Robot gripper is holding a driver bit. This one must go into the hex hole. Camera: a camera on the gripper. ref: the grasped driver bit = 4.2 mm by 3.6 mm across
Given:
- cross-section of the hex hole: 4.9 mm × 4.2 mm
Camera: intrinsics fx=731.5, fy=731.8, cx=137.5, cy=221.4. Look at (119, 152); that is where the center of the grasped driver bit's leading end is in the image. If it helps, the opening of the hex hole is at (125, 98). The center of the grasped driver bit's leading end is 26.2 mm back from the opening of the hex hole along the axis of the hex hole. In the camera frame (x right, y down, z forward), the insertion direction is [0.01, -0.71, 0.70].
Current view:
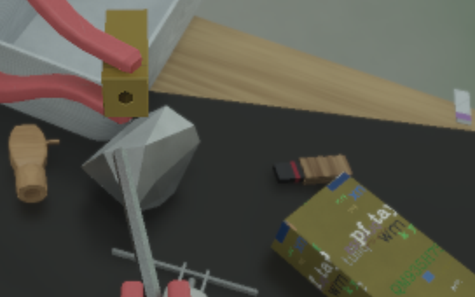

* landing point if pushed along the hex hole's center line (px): (121, 97)

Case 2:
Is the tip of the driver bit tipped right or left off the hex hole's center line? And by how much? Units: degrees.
10° left

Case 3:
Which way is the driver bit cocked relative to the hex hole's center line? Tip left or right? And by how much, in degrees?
10° left
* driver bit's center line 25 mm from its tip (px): (133, 213)
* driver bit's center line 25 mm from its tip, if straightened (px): (116, 215)

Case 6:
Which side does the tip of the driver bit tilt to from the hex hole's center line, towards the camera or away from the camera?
away

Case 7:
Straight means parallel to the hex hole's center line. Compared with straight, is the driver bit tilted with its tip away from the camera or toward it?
It's tilted with its tip away from the camera.

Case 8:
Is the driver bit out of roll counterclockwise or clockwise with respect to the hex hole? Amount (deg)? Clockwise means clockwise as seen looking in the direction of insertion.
Can't tell exactly from this view: probably between 27° clockwise and 10° counterclockwise. A closer look or another angle would help.

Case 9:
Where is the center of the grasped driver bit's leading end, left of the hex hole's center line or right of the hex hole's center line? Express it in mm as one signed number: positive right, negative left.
-1.3
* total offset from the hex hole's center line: 1.4 mm
